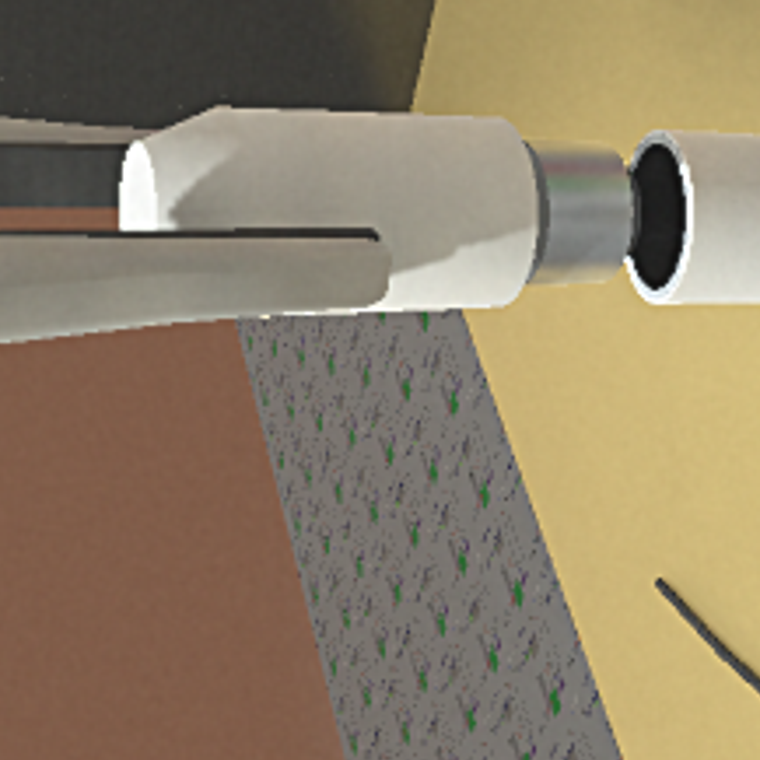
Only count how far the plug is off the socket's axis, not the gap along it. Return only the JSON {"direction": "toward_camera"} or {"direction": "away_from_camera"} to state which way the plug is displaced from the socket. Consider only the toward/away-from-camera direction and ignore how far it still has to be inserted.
{"direction": "away_from_camera"}
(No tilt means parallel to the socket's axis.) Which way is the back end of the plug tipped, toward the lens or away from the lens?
Toward the lens
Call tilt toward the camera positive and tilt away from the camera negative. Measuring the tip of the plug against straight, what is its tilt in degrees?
-6.4°
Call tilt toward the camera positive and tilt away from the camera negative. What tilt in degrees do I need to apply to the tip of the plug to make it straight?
+6.4°
